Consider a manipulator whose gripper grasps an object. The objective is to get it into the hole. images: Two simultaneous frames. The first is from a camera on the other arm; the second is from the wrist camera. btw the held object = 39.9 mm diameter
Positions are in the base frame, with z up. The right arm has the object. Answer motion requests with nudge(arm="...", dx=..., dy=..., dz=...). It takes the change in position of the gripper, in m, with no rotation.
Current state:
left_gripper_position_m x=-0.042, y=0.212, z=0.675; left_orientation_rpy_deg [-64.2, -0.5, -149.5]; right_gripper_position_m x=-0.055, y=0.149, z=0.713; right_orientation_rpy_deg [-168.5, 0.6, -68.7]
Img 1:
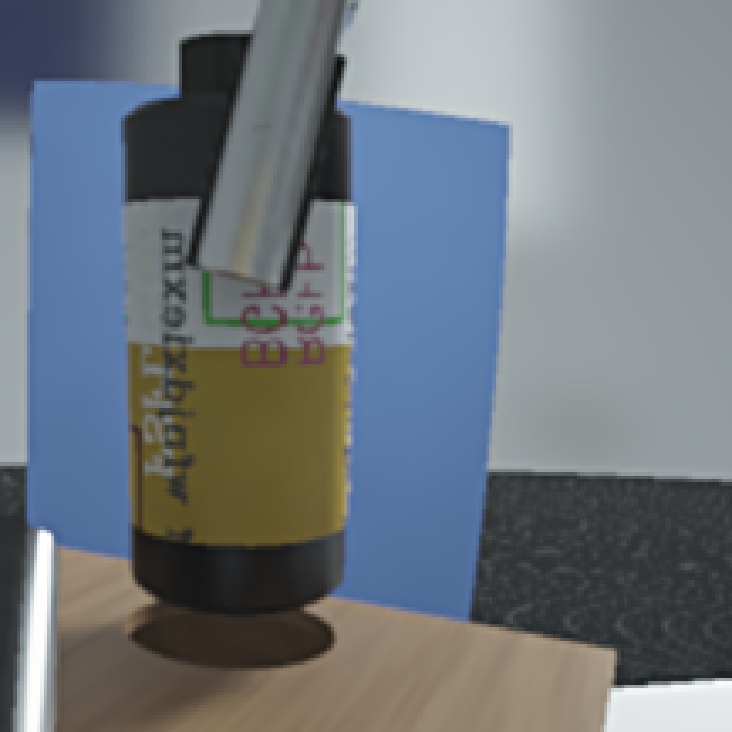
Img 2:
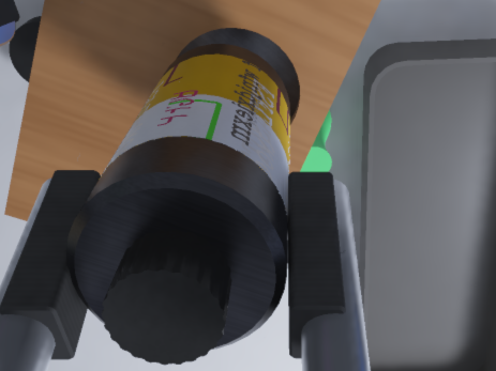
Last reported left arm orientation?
[-64.2, -0.5, -149.5]

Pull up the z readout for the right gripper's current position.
0.713 m

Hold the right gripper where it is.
nudge(arm="right", dx=0.000, dy=0.000, dz=0.000)
